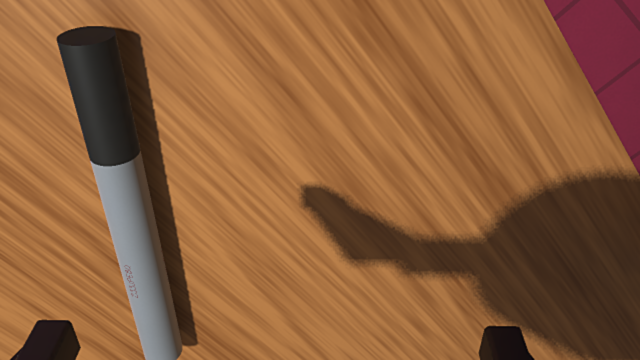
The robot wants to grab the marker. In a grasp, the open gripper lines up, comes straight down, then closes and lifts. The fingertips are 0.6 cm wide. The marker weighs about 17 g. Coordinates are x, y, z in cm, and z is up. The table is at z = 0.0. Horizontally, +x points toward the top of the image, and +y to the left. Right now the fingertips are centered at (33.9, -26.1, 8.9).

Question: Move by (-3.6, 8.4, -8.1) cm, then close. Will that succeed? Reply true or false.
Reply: true
